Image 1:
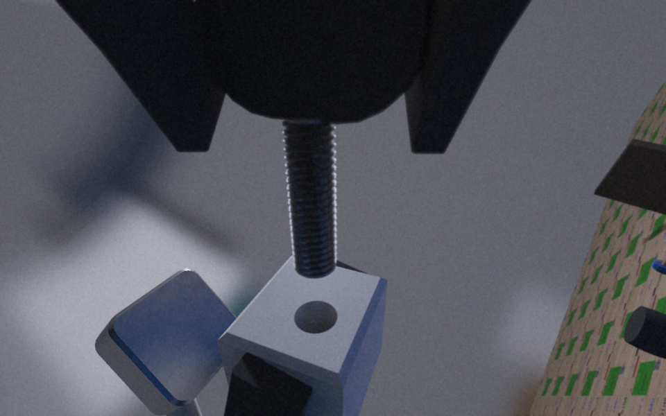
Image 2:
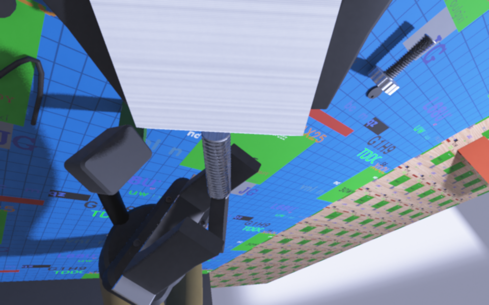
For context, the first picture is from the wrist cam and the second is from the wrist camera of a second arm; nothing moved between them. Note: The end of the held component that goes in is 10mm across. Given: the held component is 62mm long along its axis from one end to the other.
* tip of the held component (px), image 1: (315, 265)
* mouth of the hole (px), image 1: (315, 316)
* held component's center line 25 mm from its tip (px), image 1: (310, 163)
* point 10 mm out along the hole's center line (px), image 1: (314, 285)
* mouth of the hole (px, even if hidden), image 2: (212, 89)
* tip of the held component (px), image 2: (215, 131)
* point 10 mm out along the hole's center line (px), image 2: (214, 117)
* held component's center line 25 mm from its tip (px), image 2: (218, 178)
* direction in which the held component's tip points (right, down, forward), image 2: [0.04, -0.69, -0.72]
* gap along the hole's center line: 15.9 mm
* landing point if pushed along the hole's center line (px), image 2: (213, 89)
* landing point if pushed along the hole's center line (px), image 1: (317, 316)
